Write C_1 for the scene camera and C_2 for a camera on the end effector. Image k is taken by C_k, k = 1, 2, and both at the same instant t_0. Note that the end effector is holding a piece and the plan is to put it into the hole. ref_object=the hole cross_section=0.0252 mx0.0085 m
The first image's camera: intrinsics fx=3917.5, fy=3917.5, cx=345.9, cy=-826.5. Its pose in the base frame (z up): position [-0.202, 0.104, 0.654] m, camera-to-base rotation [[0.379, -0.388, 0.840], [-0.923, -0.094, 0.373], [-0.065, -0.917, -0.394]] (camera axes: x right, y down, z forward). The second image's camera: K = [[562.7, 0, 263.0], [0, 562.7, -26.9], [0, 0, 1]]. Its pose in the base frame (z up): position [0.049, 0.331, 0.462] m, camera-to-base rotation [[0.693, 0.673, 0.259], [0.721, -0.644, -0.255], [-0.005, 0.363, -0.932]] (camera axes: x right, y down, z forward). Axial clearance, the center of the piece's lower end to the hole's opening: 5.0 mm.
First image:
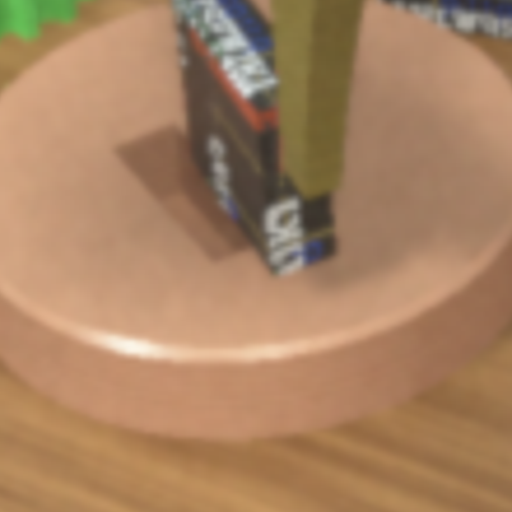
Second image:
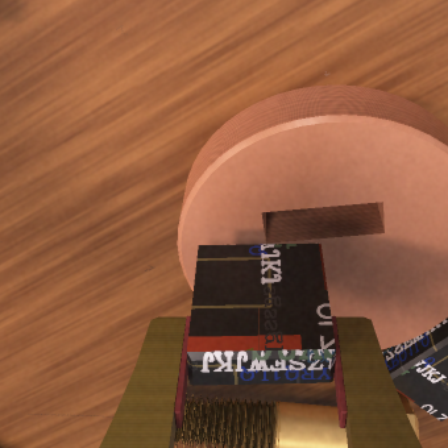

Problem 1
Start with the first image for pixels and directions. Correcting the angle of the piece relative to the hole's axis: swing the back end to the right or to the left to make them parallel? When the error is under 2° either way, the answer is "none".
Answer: none
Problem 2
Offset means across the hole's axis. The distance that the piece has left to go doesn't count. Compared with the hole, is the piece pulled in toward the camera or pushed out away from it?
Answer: Pulled in
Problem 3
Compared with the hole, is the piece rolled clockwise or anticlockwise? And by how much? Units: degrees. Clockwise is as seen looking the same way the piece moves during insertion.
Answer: Clockwise, 7°
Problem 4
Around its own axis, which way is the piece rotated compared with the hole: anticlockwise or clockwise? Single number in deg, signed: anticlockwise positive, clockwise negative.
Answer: -7
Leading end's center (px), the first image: (263, 211)
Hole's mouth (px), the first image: (193, 191)
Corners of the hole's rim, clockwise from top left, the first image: (110, 148), (174, 122), (279, 235), (213, 263)
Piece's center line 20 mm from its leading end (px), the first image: (247, 61)
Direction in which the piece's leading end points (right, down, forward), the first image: [0.08, 0.92, 0.37]
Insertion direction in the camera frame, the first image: [0.07, 0.92, 0.39]
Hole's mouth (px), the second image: (323, 222)
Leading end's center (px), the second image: (259, 255)
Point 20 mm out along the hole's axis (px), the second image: (334, 311)
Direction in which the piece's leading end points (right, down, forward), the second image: [-0.02, -0.36, 0.93]
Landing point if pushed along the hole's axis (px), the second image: (260, 235)
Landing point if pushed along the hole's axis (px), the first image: (266, 248)
